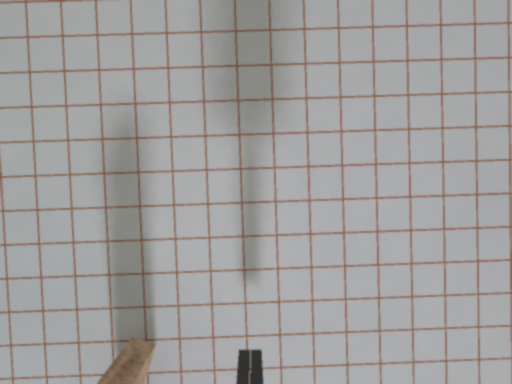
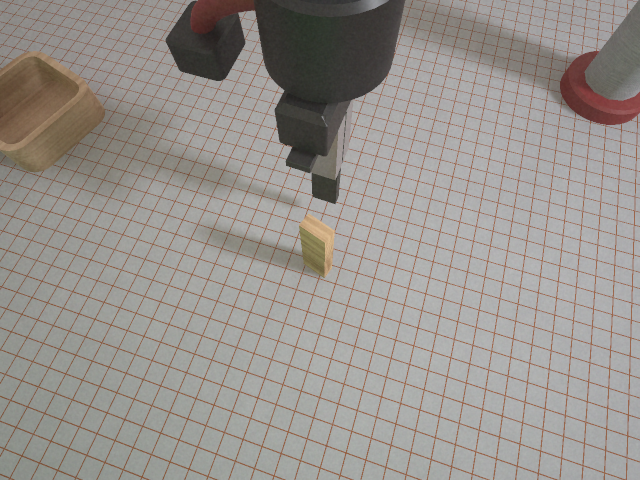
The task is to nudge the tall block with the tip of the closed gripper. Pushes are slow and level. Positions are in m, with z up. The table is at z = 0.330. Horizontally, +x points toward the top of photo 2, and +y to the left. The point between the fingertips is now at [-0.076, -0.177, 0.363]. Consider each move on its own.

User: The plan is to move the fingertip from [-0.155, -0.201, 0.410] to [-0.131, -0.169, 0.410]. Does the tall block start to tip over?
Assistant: Yes.

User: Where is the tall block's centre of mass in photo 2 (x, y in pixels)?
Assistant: [317, 249]

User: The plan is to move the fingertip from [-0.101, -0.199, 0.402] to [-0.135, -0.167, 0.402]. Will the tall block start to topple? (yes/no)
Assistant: yes

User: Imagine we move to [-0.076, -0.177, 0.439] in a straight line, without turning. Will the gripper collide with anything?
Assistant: No

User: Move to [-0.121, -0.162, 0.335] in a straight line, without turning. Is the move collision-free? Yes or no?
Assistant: No

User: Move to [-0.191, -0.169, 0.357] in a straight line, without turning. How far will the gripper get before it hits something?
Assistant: About 0.034 m
